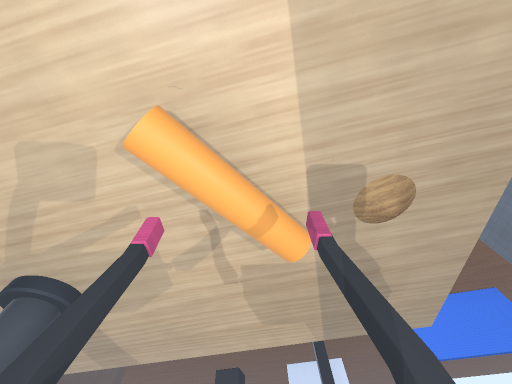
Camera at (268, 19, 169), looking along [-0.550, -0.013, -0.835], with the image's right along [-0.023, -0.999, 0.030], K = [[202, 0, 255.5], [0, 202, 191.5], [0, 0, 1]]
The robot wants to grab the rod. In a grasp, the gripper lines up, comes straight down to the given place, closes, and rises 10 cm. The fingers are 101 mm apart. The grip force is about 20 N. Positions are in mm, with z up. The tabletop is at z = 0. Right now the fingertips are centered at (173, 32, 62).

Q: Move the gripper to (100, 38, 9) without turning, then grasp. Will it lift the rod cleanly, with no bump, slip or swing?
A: No

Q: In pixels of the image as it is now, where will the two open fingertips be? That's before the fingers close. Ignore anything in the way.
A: (191, 240) and (282, 237)

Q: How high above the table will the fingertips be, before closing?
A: 9 mm
